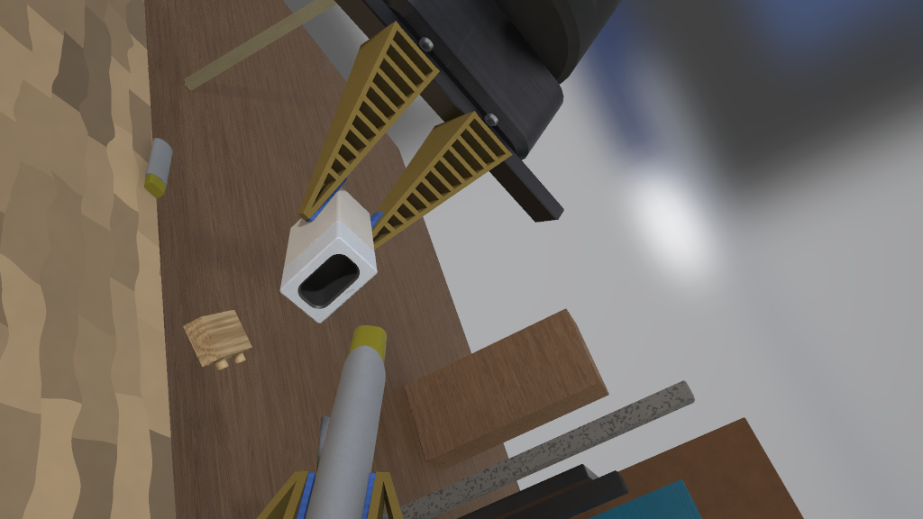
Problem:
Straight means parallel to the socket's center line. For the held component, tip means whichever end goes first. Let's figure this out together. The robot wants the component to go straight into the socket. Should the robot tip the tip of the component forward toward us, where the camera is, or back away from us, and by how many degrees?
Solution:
Back away from us, 5 degrees.

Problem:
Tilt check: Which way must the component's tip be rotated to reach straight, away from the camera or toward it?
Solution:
The tip must be rotated 5° away from the camera.

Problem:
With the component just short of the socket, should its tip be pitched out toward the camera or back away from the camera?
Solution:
Back away from the camera

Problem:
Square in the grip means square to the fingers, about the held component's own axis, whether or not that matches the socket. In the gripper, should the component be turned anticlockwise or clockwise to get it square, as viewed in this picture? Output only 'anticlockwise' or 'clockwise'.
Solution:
anticlockwise

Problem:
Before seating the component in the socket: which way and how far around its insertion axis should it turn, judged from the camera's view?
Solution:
clockwise 42°

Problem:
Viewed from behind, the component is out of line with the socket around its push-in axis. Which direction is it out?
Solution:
Counterclockwise

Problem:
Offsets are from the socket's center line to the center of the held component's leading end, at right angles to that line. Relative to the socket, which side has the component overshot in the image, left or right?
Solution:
Right

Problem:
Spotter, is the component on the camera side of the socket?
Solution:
No

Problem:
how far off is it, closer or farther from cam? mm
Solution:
farther, 10.6 mm

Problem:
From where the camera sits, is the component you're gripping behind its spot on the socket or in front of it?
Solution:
Behind

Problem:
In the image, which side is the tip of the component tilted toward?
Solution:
Right
